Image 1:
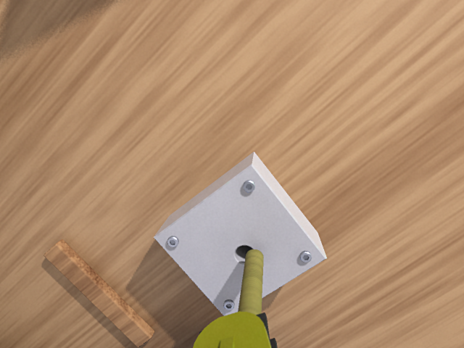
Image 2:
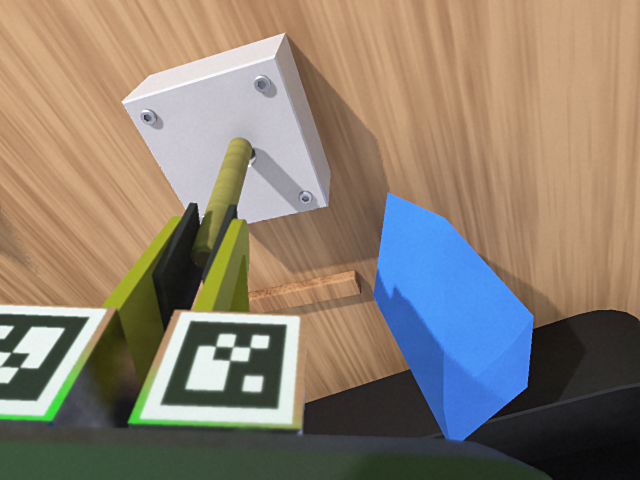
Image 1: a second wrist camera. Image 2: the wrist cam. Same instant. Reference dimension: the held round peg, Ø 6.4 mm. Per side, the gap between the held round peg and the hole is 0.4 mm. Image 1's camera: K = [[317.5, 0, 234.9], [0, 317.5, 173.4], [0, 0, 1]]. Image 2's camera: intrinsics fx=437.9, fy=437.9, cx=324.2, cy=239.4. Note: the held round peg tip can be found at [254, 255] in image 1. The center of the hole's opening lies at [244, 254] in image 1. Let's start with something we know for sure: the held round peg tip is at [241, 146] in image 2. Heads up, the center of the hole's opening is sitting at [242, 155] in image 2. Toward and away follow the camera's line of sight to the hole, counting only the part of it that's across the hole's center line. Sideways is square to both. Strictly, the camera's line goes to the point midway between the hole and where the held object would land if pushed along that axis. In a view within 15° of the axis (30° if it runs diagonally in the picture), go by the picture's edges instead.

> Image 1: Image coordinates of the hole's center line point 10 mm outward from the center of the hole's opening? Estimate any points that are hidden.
[243, 270]
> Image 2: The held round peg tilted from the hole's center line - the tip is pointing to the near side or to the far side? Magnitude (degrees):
1 degree to the near side
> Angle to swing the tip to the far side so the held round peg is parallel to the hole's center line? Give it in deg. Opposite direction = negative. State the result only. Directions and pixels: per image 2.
1
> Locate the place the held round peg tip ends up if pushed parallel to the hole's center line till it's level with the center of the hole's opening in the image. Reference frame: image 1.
[254, 252]
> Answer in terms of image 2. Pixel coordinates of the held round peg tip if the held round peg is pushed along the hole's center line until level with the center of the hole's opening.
[242, 142]
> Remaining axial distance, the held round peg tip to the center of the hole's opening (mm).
2 mm
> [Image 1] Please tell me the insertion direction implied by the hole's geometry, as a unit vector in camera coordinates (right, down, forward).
[0.09, -0.26, 0.96]
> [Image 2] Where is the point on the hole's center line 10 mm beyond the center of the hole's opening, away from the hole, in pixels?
[235, 172]
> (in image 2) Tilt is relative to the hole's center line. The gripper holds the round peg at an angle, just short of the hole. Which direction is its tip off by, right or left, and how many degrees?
Left, 3 degrees
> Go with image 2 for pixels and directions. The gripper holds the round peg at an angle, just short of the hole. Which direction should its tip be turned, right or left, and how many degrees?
Right, 3 degrees
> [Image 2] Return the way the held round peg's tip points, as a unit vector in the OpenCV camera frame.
[0.01, -0.65, 0.76]
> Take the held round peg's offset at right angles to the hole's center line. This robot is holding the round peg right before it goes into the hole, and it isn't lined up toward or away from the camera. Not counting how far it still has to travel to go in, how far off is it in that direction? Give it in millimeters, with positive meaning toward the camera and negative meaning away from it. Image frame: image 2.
+4 mm
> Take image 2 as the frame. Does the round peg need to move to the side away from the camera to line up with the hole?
Yes
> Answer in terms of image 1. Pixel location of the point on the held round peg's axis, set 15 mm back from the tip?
[252, 282]
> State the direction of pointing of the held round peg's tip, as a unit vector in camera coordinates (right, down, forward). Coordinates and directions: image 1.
[0.11, -0.31, 0.94]
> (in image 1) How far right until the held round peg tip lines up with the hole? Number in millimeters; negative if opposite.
-4
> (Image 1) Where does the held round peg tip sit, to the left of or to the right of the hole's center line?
right
